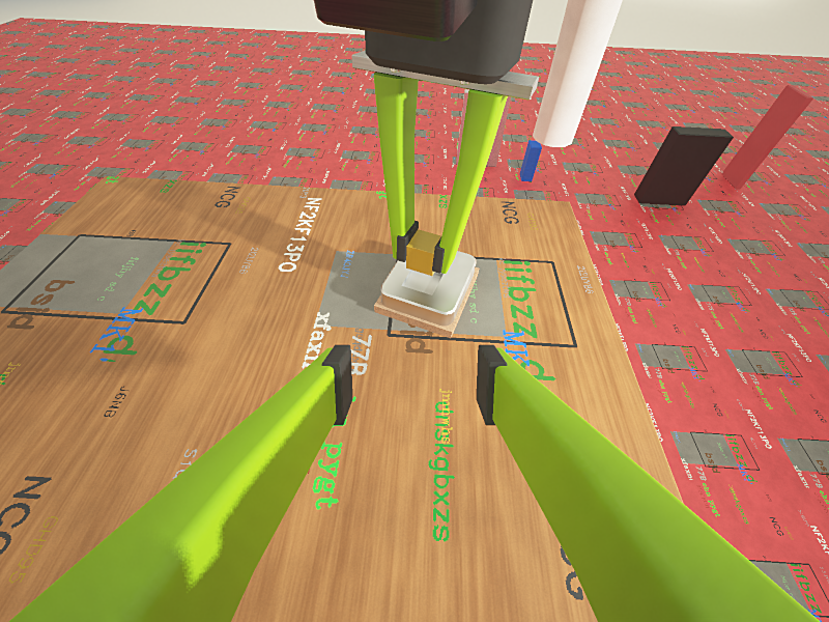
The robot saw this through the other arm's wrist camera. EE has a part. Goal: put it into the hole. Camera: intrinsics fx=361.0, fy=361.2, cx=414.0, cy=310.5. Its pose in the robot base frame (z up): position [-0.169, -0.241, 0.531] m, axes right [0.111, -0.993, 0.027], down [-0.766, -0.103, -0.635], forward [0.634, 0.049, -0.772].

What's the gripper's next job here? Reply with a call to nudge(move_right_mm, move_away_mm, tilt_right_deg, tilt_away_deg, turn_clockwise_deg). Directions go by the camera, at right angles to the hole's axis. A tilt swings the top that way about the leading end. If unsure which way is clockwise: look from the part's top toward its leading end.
nudge(-0.3, -0.9, 0, 0, 0)
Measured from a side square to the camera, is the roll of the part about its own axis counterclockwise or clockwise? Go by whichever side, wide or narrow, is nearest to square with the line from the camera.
Clockwise
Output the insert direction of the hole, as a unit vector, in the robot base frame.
[0.00, 0.00, -1.00]
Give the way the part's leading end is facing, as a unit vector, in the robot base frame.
[0.00, 0.00, -1.00]
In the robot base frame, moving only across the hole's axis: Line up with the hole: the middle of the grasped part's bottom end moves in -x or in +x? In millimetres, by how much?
-x, 0.9 mm
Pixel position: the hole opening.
[422, 279]
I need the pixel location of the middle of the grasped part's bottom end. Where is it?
[424, 263]
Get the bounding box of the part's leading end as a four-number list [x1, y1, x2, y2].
[406, 251, 441, 276]
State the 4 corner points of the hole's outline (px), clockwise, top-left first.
[413, 264], [443, 273], [432, 295], [401, 285]
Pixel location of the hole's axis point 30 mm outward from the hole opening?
[424, 250]
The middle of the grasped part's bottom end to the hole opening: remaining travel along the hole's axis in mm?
16.0 mm
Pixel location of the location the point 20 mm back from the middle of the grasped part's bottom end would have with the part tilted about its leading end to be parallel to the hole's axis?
[425, 242]
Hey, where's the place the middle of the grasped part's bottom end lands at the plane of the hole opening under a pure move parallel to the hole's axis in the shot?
[423, 278]
